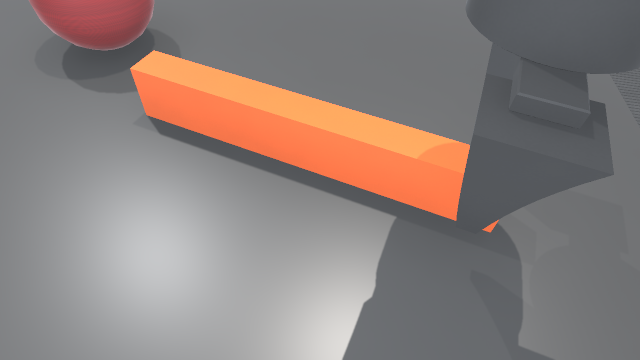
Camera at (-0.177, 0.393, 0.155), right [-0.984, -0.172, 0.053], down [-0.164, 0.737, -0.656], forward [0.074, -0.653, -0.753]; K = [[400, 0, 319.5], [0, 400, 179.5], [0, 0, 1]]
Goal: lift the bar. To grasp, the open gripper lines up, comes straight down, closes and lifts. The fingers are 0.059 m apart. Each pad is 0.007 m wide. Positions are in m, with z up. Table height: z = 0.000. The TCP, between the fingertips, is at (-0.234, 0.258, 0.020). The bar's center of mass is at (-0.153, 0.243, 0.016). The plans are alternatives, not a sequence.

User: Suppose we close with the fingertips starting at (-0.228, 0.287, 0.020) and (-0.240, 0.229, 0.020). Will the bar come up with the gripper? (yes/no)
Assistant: yes

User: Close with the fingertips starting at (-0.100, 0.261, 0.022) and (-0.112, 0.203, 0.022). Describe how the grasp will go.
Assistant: It's held firmly, and lifts cleanly.

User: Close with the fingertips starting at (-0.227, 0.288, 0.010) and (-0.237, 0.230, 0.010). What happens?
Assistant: It's held firmly, and lifts cleanly.

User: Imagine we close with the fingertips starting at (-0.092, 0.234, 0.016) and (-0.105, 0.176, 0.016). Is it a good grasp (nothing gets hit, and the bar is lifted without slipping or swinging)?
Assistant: No

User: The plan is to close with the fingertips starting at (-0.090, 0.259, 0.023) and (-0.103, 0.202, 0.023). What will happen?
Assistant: It's held firmly, and lifts cleanly.

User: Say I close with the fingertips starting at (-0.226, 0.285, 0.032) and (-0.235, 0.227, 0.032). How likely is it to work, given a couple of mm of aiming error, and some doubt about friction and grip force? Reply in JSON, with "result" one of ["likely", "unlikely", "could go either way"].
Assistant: {"result": "could go either way"}

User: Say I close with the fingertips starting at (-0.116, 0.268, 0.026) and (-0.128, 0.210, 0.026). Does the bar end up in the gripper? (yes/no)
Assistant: yes

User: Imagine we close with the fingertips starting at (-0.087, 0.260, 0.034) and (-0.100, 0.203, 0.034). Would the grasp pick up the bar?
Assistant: No.
